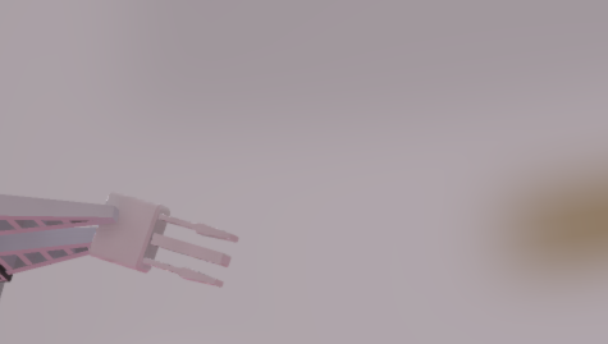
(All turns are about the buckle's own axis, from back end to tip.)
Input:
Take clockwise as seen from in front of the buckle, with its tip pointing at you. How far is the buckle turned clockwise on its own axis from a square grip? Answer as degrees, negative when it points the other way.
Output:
-18
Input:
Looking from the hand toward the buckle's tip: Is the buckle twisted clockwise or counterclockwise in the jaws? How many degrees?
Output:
18° clockwise
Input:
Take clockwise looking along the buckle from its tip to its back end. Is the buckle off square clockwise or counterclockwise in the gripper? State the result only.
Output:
Counterclockwise
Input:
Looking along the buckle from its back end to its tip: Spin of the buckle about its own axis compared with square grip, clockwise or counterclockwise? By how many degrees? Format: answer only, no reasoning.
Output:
18° clockwise
